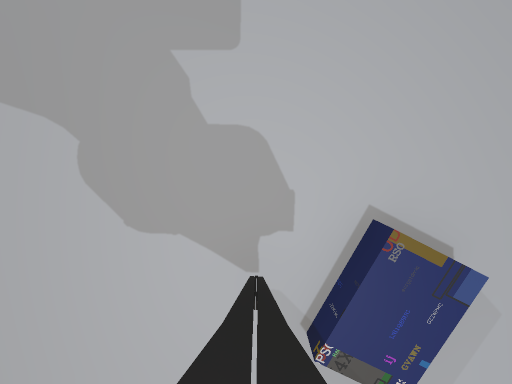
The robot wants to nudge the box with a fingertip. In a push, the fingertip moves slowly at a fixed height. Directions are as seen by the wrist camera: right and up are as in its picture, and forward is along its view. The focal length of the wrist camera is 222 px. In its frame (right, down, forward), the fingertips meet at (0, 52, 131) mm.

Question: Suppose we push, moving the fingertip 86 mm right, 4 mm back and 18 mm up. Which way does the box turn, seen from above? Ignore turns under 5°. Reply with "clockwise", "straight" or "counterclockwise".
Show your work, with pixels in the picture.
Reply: The push goes from (256, 279) to (406, 250).
In the picture, it goes mostly right.
The center of mass is at (387, 308).
The push's line passes above the center of mass.
Pushing right, above the center of mass, turns it clockwise.
Answer: clockwise
